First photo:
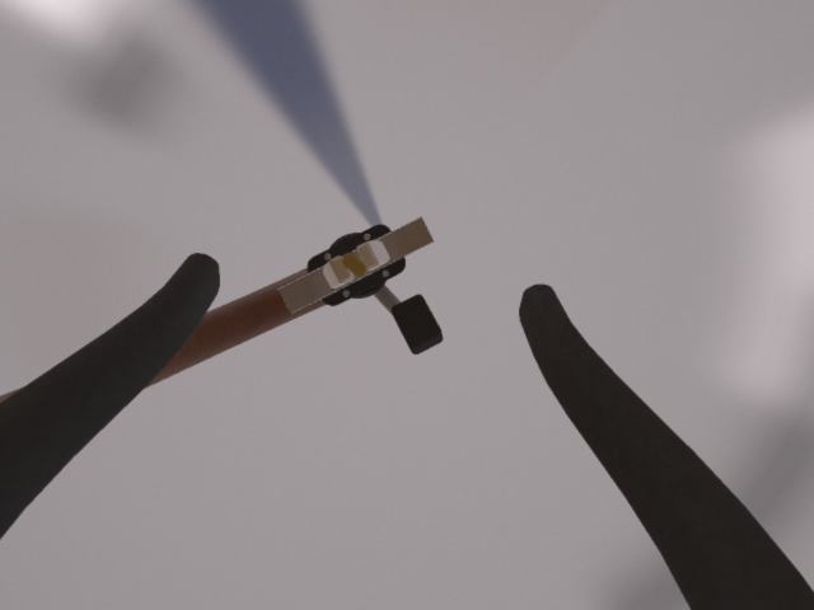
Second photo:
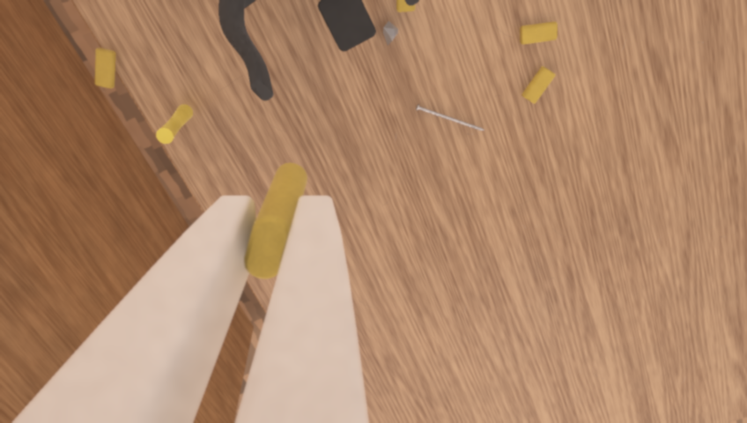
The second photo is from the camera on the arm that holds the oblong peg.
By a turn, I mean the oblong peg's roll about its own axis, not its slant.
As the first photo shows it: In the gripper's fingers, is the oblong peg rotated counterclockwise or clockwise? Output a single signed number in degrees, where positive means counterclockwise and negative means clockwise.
+19
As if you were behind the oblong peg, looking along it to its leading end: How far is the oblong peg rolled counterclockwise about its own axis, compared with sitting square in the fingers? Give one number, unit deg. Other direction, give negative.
-19
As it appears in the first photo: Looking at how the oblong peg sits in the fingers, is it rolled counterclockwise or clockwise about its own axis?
Counterclockwise
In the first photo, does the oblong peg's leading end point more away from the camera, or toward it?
Toward
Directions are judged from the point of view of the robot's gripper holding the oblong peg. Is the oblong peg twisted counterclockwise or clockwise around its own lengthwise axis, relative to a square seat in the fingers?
Clockwise
